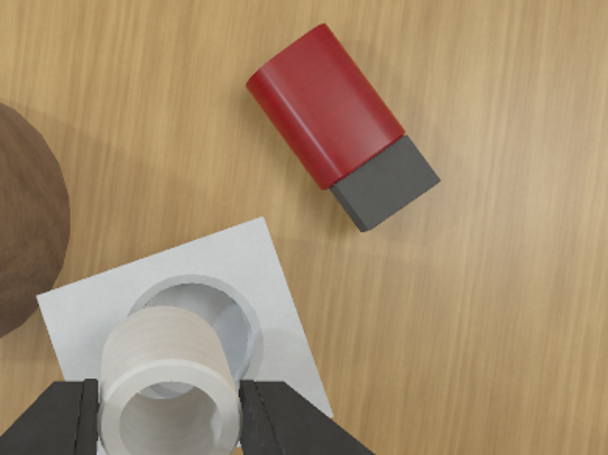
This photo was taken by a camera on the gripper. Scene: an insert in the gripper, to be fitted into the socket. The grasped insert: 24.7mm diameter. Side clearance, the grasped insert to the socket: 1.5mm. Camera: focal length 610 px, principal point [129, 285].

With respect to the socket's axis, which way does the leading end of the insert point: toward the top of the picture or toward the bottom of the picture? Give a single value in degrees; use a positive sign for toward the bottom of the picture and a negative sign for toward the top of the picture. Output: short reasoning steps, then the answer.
Leading end at [162, 362]
20 mm back along its center line: [169, 416]
If it were straight, that would be at [158, 377]
The difference has a component of 39.8 px toward the bottom of the picture
At about 5.82 px/mm, that's 39.8 / 5.82 = 6.8 mm
Its tail end leans asin(6.8 / 20) = 20° that way, so its leading end points toward the top of the picture
Answer: -20

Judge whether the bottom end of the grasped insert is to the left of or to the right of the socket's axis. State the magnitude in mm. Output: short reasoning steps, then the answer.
Leading end at [162, 362], socket at [191, 345]
Gap along the axis ≈ 13.1 mm
Pushed straight in, it lands at [164, 354]
Its miss has a component of 27.0 px to the left
Scale that way ≈ 4.48 px/mm
Offset = 27.0 / 4.48 = 6.0 mm
Answer: left, 6.0 mm

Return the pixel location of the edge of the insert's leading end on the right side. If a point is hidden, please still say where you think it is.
[223, 360]

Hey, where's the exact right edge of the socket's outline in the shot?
[254, 345]

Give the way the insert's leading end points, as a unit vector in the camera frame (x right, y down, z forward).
[-0.01, -0.35, 0.94]

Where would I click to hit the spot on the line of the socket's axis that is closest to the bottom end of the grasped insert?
[192, 351]

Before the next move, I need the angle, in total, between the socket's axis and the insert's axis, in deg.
21 degrees
